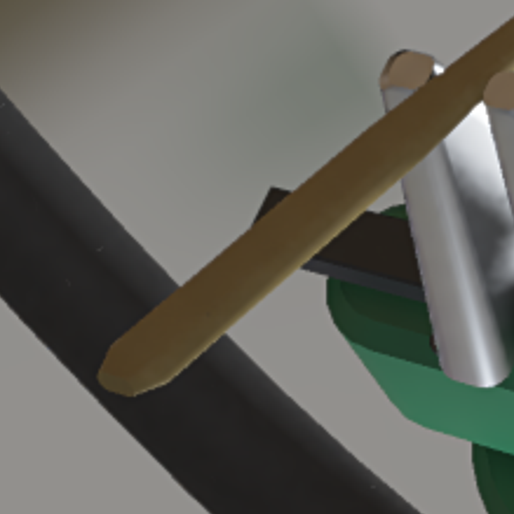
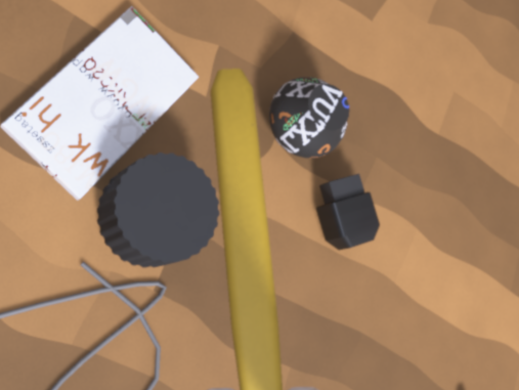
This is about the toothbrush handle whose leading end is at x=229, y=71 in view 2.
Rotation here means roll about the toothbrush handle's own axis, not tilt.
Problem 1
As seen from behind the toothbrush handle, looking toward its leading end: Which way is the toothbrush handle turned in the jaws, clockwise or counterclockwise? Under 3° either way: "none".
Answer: clockwise
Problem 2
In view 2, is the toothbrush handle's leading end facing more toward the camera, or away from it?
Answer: away
